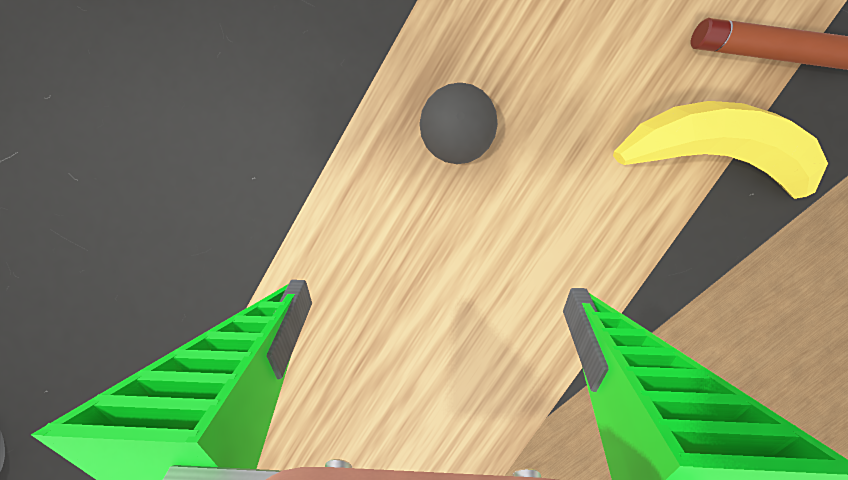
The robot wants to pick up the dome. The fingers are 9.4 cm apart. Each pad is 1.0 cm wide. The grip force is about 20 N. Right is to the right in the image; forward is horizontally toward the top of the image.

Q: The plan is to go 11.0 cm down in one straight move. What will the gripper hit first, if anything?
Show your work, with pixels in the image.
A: Path of the gripper's tip: (436, 295) to (437, 250)
Height above the table: 10.1 cm to -0.9 cm
After 9.8 cm, a finger hits the table at (510, 262).
Answer: The table
